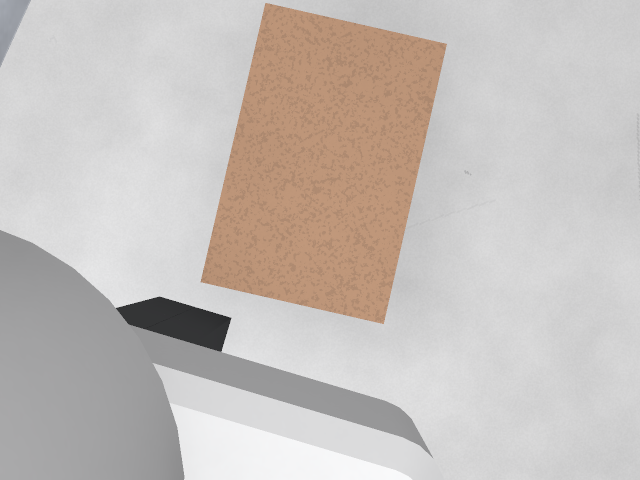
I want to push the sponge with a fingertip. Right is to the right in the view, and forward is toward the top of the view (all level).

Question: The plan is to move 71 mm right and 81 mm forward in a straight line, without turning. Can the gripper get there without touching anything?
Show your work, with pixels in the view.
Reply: Path of the gripper's tip: [189, 329] to [381, 112]
Height above the table: 13 mm to 13 mm
After 12 mm, a finger hits the sponge at [207, 280].
Answer: No.
